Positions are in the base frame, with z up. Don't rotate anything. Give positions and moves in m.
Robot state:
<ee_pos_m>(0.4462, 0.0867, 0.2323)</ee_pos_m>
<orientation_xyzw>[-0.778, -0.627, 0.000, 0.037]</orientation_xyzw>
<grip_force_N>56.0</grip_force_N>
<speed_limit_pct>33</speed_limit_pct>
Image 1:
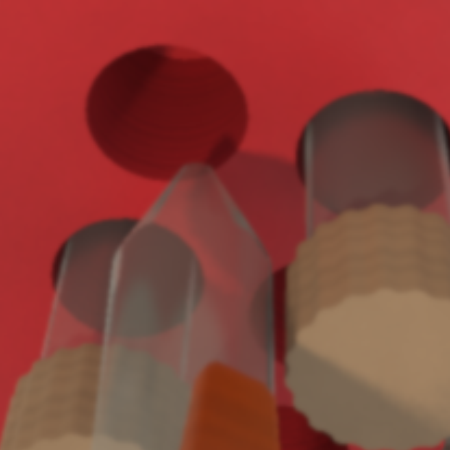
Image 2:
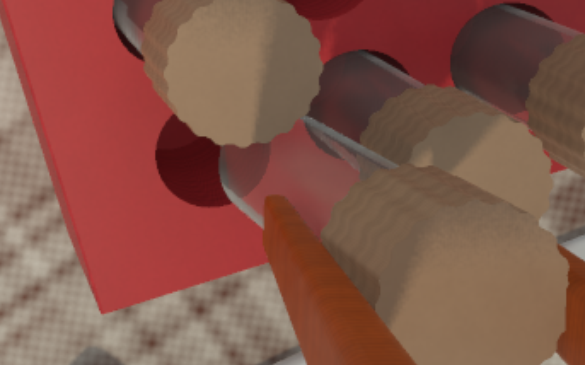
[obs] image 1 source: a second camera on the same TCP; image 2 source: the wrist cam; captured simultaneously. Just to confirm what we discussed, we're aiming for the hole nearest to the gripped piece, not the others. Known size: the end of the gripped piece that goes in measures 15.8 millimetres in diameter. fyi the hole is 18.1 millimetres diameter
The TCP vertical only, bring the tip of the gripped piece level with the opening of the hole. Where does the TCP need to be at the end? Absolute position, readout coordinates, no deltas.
(0.4462, 0.0867, 0.2257)
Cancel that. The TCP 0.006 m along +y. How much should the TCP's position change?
(0.0000, 0.0060, 0.0000)
